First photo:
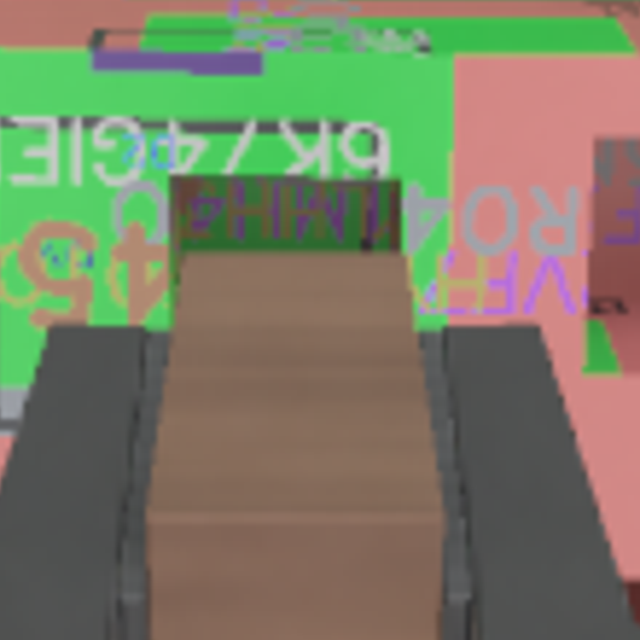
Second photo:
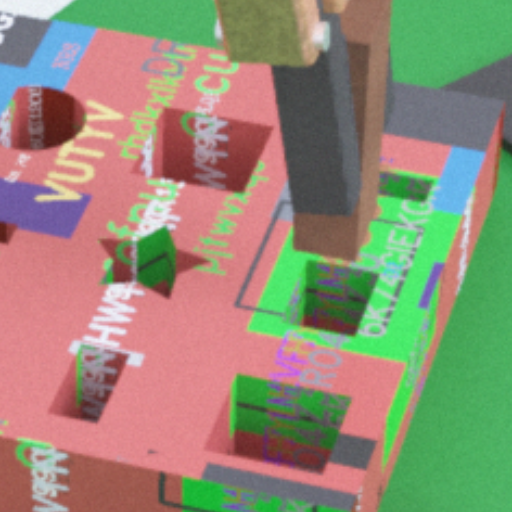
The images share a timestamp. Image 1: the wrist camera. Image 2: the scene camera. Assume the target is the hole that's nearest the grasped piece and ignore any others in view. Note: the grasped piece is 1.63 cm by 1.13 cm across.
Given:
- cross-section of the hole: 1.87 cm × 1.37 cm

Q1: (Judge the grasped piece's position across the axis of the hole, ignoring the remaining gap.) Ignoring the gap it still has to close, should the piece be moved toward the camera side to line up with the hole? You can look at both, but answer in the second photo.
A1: No
